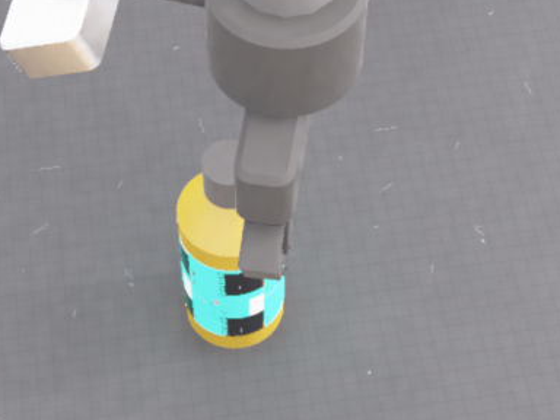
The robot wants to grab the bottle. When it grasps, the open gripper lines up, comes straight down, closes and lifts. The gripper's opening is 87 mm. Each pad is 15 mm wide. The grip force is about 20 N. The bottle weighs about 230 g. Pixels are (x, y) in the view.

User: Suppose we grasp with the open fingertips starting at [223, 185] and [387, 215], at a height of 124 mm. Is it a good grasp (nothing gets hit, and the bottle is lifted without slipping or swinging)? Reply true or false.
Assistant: false
